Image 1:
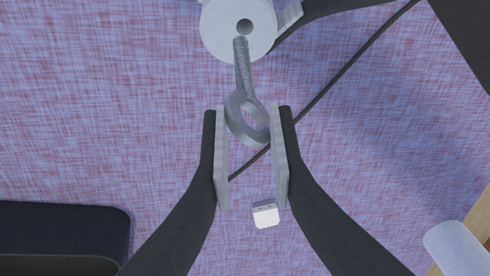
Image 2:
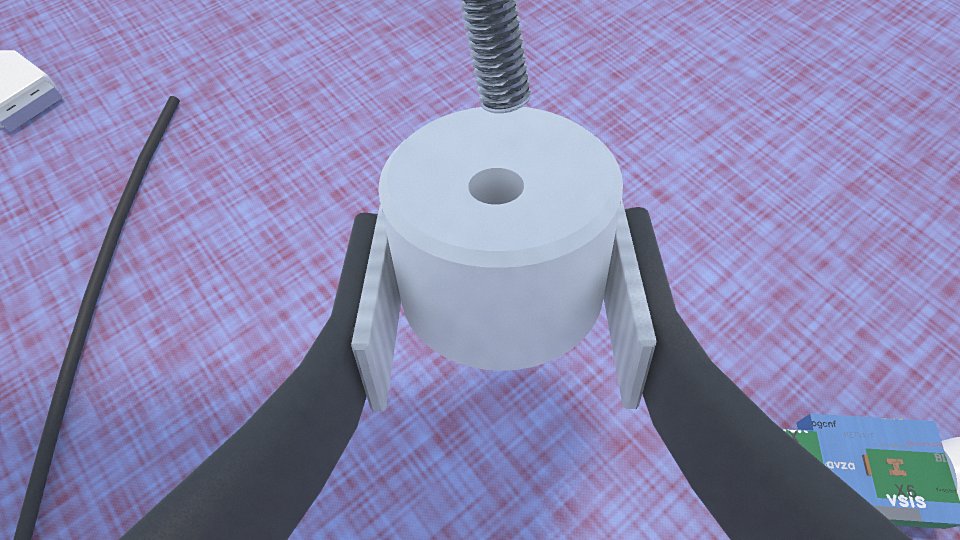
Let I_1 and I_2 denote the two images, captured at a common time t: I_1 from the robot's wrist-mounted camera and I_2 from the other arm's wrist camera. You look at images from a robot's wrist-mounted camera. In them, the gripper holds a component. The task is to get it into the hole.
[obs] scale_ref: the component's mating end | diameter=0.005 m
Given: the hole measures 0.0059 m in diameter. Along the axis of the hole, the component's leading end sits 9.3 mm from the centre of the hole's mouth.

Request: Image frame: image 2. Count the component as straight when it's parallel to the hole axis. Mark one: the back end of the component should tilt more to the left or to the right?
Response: right

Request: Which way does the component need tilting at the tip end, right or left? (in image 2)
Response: Left

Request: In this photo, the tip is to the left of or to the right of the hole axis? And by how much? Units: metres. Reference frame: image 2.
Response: right, 0.0011 m

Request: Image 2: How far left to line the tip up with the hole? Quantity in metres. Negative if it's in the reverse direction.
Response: 0.0011

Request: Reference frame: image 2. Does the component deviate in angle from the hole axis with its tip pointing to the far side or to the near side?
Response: near side

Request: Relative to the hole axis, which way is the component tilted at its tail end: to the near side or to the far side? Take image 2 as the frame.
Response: far side

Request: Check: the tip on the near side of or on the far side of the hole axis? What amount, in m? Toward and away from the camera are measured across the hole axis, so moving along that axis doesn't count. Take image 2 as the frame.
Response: far side, 0.0014 m
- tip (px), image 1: [240, 41]
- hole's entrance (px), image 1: [244, 27]
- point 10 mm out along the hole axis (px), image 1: [245, 41]
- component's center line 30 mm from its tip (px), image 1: [248, 115]
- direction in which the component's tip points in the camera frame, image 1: [-0.08, -0.82, 0.57]
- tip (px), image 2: [506, 101]
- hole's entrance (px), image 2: [496, 185]
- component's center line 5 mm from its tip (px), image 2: [497, 51]
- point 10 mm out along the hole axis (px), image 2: [494, 103]
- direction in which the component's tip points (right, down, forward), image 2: [0.19, 0.72, 0.67]
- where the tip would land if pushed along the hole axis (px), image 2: [506, 177]
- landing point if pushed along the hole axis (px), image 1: [239, 27]

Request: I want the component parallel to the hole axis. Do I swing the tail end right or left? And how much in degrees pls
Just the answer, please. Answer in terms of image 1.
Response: left, 2 degrees

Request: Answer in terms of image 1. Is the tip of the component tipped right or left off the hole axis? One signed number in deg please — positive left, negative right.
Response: 2
